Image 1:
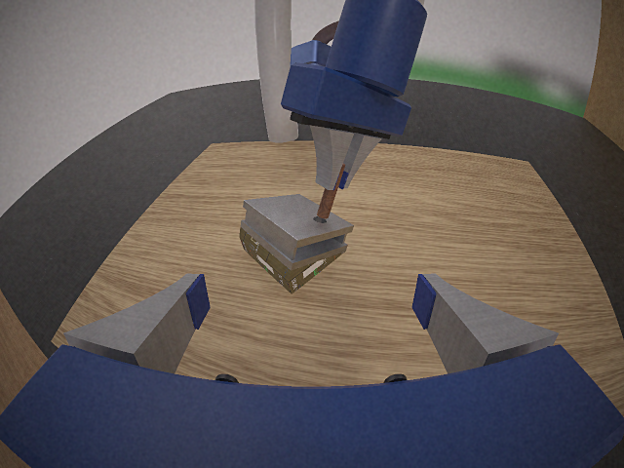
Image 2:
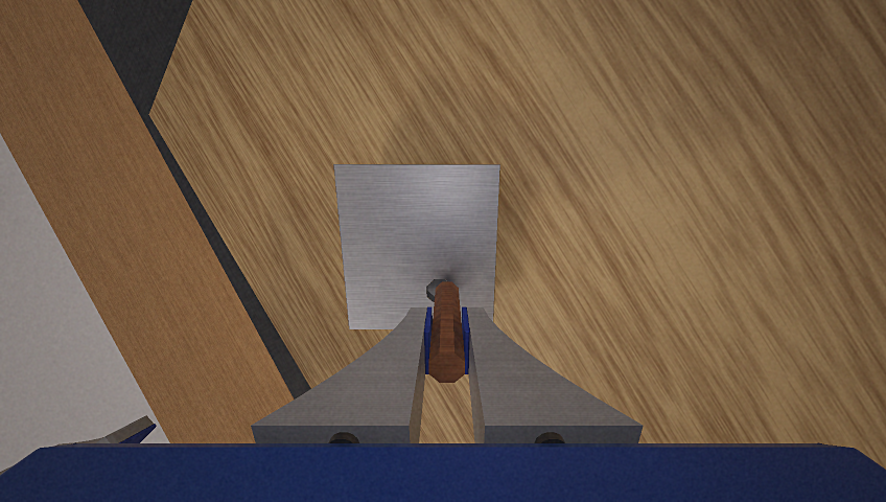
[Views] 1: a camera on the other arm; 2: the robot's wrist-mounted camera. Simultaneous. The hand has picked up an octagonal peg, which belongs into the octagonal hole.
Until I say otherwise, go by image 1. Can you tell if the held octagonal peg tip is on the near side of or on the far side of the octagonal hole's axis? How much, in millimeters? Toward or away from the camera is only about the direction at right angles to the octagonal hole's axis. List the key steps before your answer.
Image 1: tip at [322, 215], octagonal hole at [319, 219]
Image 2: tip at [446, 292], octagonal hole at [439, 291]
Let g be the gap along the axis, d the offset away from image 1's camera, and s the offset to the right in image 1
s ≈ 1.4 mm
In image 1 it looks 4.1 mm out along the axis: 0.92 g + 0.39 d = 4.1
In image 2 it looks 0.1 mm out along the axis: 0.38 g - 0.62 d + 0.68 s = 0.1
Solving: g = 3.1 mm, d = 3.3 mm
Answer: Far side, 3.3 mm

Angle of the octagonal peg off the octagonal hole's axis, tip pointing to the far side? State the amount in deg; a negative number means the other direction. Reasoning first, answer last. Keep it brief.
If it were straight, the octagonal peg would be seen about 68° from end-on
It's seen about 66° from end-on
Its tail end leans 68 - 66 = 2° to the near side, so its tip points to the far side
Answer: 2

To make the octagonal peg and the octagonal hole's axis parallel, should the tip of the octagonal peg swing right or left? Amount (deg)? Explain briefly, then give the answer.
Tip at [322, 215]
20 mm back along its center line: [328, 196]
If it were straight, that would be at [327, 195]
The difference has a component of 1.1 px right
At about 1.14 px/mm, that's 1.1 / 1.14 = 1.0 mm
Its tail end leans asin(1.0 / 20) = 3° that way, so its tip points left
Answer: Right, 3°

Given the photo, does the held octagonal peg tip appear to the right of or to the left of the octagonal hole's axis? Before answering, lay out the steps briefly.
Tip at [322, 215], octagonal hole at [319, 219]
Gap along the axis ≈ 3.0 mm
Pushed straight in, it lands at [321, 218]
Its miss has a component of 1.6 px right
Scale that way ≈ 1.11 px/mm
Offset = 1.6 / 1.11 = 1.4 mm
Answer: Right
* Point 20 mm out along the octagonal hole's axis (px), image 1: [325, 199]
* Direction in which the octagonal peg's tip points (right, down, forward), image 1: [-0.26, 0.85, 0.45]
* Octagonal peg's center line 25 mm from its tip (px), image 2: [446, 321]
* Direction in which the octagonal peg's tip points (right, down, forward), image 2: [0.00, -0.31, 0.95]
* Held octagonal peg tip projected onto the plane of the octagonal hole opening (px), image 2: [446, 289]
